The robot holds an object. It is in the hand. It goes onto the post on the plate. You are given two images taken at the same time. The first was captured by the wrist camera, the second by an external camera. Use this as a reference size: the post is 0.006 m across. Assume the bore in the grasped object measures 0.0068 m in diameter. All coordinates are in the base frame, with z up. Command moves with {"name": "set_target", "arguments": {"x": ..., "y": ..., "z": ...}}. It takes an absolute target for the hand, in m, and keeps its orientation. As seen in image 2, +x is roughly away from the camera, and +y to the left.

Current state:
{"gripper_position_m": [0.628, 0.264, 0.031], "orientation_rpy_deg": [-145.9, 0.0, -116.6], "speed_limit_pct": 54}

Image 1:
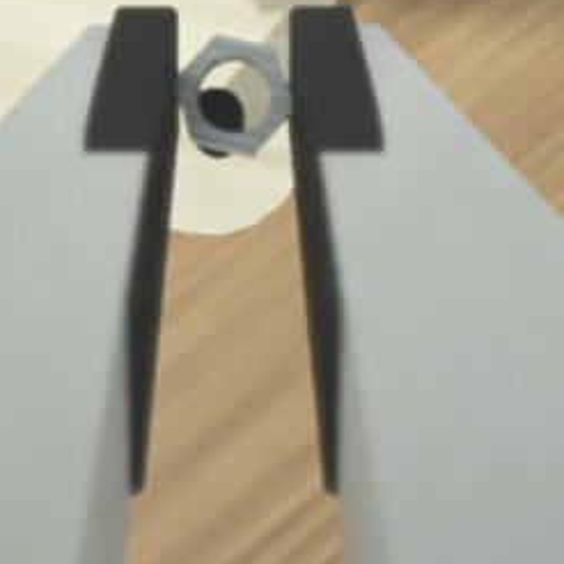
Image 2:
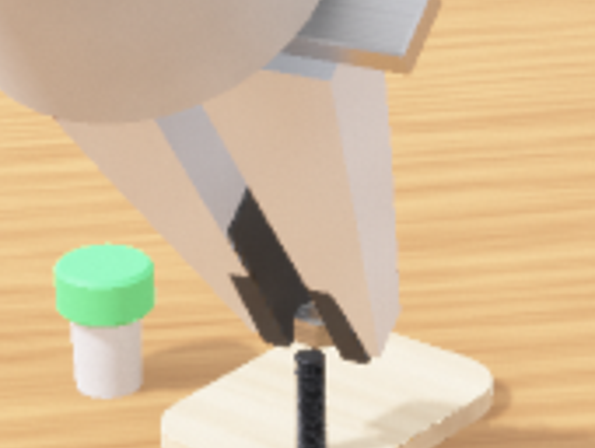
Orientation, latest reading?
[-145.9, 0.0, -116.6]
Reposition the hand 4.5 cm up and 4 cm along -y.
{"name": "set_target", "arguments": {"x": 0.628, "y": 0.224, "z": 0.076}}
